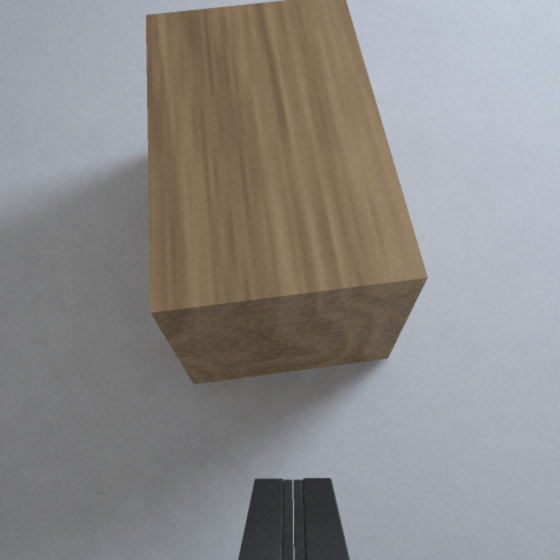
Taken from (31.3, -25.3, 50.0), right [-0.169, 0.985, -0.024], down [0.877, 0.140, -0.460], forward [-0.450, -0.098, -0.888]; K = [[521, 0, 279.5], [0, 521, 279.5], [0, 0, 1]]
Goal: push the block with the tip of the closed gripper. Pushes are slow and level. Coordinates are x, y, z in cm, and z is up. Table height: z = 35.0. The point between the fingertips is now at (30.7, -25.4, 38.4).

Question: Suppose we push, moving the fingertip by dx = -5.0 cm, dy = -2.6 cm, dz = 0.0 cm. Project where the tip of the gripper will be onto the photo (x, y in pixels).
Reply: (222, 280)

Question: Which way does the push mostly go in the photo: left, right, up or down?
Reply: up

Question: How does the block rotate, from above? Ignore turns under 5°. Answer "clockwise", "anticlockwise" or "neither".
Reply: clockwise
